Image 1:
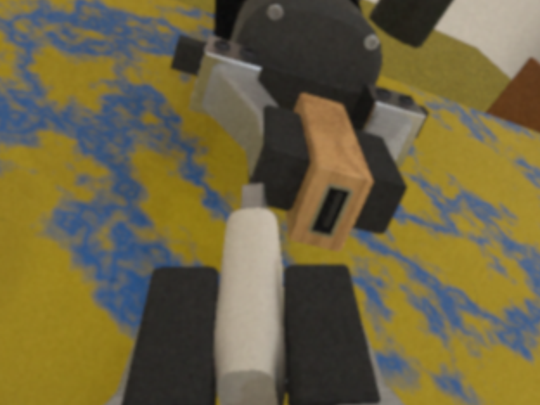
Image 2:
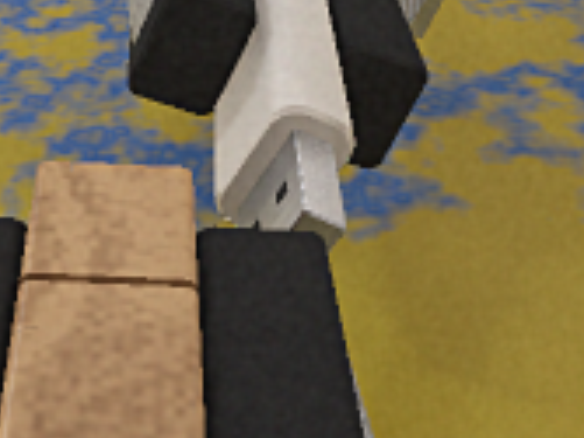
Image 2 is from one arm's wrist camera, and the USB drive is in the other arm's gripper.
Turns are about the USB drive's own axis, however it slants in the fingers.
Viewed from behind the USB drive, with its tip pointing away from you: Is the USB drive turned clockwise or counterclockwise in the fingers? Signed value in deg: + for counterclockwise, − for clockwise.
6
